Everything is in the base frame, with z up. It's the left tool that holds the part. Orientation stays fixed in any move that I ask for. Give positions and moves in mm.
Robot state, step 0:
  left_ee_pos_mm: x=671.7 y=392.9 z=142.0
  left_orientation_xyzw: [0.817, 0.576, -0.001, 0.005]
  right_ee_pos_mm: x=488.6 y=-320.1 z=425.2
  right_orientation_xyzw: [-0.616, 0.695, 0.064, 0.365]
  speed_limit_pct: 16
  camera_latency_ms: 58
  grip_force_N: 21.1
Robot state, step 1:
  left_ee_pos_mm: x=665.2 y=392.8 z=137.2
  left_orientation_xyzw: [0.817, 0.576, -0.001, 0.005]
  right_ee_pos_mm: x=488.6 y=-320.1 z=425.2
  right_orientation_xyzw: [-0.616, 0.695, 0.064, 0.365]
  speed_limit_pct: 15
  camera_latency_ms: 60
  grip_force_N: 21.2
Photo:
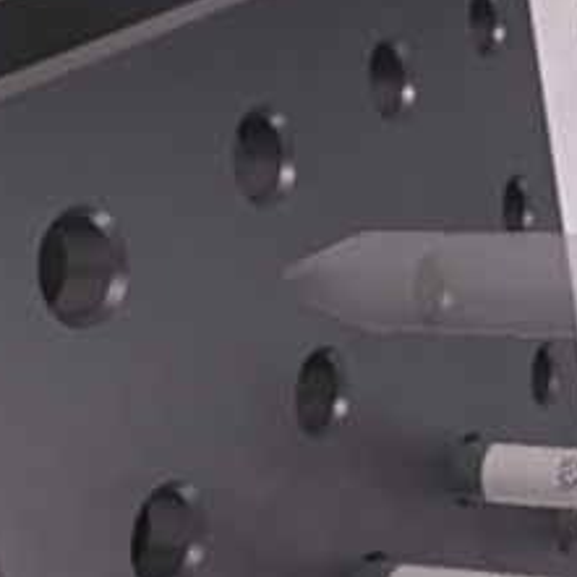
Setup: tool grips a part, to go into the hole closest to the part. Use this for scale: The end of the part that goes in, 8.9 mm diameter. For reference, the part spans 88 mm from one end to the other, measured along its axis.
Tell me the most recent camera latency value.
60 ms
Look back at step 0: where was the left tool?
x=671.7 y=392.9 z=142.0
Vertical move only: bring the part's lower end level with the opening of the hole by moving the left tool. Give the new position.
x=665.2 y=392.8 z=114.0
